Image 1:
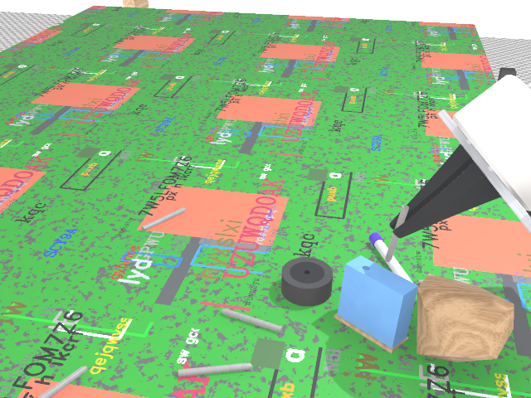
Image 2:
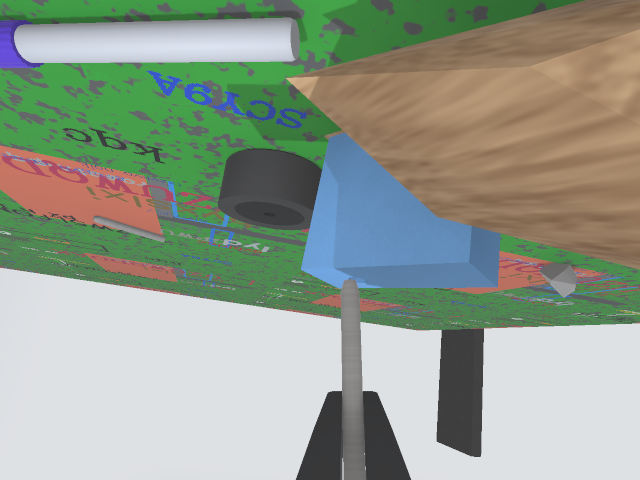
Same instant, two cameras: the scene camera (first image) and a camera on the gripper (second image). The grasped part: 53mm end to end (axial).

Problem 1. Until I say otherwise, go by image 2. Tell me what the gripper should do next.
Swing the grasped part's rear end 11° left, pivoting on its tip. Shift the grasped part 0.22 cm right and 1.72 cm away from the camera. Then guide it straight in.
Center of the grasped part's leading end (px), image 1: (387, 260)
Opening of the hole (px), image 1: (366, 268)
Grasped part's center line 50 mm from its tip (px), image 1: (404, 210)
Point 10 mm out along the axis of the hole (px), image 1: (368, 257)
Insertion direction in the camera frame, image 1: [-0.07, 0.89, 0.45]
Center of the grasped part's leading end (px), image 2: (349, 281)
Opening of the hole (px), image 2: (357, 280)
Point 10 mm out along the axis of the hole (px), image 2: (352, 311)
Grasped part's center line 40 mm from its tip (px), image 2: (353, 445)
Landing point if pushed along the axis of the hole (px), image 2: (352, 262)
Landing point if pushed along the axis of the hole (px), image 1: (386, 266)
